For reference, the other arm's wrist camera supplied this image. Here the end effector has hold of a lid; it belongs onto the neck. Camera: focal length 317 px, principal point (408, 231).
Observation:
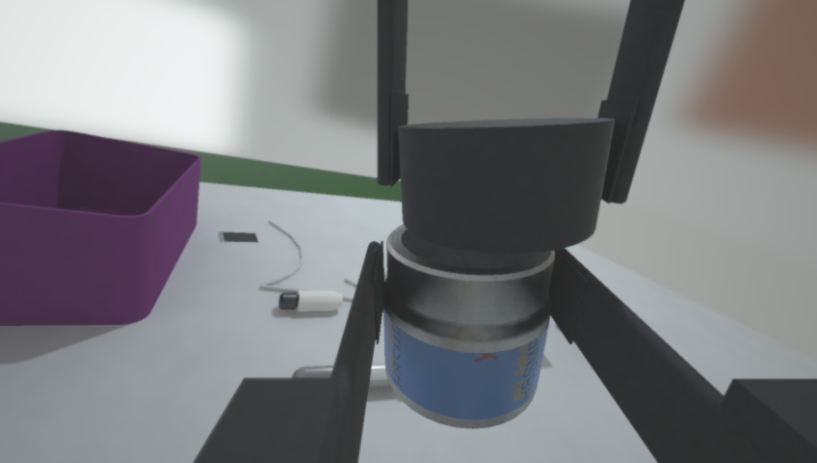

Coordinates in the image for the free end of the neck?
(467, 238)
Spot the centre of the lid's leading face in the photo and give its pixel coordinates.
(492, 216)
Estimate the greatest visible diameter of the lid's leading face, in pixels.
192 px
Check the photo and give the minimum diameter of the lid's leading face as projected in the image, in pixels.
58 px
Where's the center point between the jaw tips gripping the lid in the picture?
(492, 186)
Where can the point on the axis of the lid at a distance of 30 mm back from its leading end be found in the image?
(497, 122)
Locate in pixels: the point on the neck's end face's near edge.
(460, 274)
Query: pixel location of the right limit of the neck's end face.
(550, 245)
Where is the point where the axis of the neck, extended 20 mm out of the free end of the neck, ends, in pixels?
(471, 179)
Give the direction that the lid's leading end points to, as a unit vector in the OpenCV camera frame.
[0.04, 0.94, 0.35]
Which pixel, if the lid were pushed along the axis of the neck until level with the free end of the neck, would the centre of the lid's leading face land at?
(490, 235)
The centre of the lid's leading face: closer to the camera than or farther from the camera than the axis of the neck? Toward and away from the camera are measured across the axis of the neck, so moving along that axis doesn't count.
farther
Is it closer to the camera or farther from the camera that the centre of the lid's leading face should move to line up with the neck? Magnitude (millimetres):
closer, 4 mm
